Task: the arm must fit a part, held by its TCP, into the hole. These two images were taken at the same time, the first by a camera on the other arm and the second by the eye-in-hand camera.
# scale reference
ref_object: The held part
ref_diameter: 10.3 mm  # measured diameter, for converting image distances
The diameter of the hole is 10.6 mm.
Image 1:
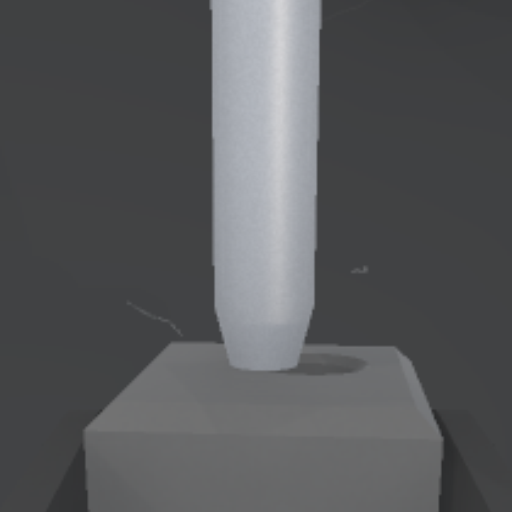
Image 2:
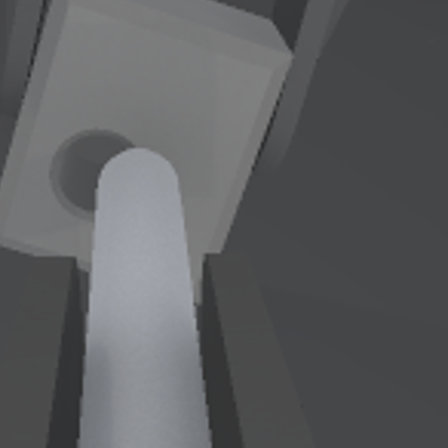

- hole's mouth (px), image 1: [310, 363]
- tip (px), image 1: [263, 364]
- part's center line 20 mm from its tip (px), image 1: [264, 165]
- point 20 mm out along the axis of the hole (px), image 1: [315, 167]
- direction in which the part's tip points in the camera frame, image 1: [-0.01, 0.95, 0.31]
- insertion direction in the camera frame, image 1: [-0.01, 0.95, 0.31]
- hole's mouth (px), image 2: [97, 176]
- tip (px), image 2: [138, 174]
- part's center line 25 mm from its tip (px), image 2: [139, 241]
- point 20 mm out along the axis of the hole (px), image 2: [93, 228]
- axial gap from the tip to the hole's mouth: 0.2 mm
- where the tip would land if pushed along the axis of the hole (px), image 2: [138, 174]
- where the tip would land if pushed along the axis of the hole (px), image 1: [263, 365]
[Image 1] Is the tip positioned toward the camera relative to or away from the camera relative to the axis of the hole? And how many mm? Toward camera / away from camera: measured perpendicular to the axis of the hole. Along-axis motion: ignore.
1.7 mm toward
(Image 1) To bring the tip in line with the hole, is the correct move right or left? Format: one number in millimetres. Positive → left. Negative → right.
-5.0
